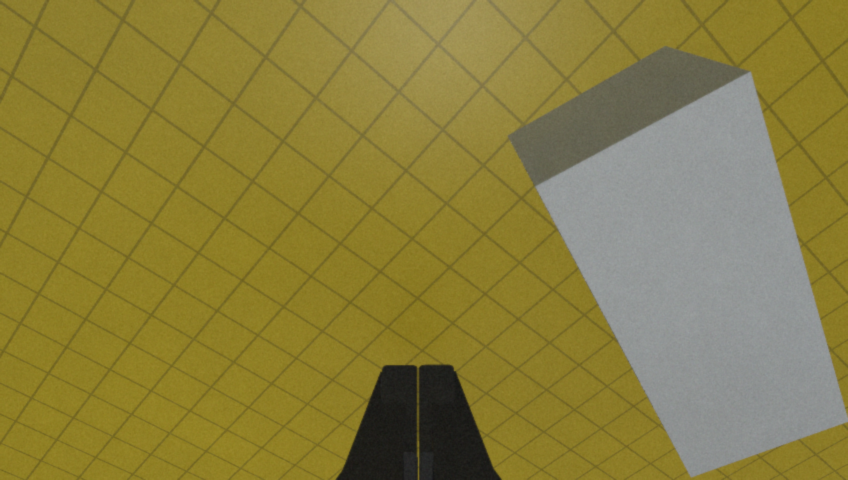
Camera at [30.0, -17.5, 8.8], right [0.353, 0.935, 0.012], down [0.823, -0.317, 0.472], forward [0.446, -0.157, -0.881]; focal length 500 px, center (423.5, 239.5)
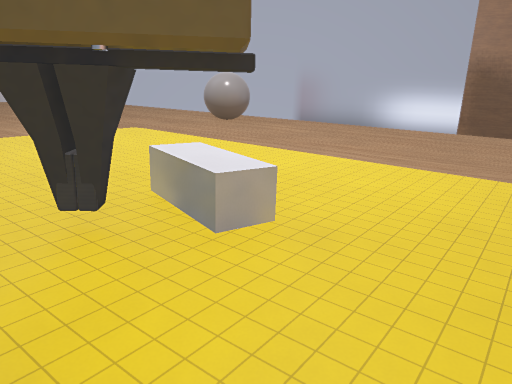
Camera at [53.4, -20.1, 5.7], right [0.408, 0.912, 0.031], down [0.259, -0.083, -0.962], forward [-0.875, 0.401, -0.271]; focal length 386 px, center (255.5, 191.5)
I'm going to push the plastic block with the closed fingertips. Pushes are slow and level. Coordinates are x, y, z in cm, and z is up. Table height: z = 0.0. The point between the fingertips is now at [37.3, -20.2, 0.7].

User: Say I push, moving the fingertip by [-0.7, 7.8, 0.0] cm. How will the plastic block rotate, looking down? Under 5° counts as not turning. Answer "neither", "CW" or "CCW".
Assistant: CCW
